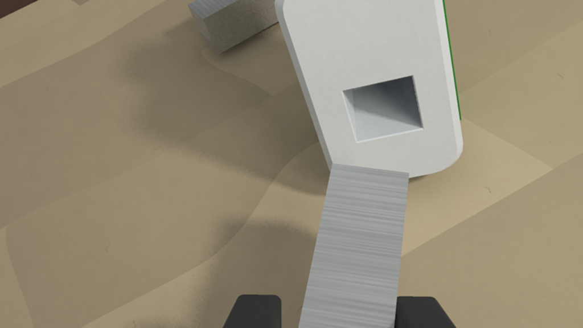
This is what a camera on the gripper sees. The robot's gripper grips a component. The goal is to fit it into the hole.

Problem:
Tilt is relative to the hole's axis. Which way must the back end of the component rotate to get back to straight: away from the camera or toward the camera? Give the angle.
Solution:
Toward the camera, 2°
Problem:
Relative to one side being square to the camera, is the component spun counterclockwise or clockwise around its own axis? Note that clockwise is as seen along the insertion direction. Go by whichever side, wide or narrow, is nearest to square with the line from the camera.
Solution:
Counterclockwise
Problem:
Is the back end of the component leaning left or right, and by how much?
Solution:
Left, 11°
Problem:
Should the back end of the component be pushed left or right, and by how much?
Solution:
Right, 11°
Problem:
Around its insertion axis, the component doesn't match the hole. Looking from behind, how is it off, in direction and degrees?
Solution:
Clockwise by 15°
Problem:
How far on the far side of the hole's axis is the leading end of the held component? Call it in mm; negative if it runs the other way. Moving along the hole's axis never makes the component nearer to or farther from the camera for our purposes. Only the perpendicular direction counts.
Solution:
2.7
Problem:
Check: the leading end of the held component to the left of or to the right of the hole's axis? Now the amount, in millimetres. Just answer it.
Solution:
6.3 mm left
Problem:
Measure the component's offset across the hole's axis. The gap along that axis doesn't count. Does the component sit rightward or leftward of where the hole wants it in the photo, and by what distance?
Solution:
Leftward, 6.3 mm
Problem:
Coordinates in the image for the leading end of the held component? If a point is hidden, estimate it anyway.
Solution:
(368, 193)
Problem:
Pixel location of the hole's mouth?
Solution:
(383, 110)
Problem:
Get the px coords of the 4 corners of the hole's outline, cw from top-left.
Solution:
(342, 91), (412, 76), (422, 128), (357, 142)
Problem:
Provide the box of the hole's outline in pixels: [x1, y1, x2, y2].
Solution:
[342, 76, 422, 142]
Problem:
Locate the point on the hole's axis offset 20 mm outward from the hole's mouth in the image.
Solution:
(391, 163)
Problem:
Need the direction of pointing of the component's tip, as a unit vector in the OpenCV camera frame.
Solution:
[0.19, -0.72, 0.67]
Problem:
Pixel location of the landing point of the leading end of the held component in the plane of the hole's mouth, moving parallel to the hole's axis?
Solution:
(360, 121)
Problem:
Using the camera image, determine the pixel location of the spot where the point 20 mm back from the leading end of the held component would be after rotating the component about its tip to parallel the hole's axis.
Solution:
(375, 260)
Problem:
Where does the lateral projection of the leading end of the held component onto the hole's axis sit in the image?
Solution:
(394, 182)
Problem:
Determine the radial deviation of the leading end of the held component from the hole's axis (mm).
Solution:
6.8
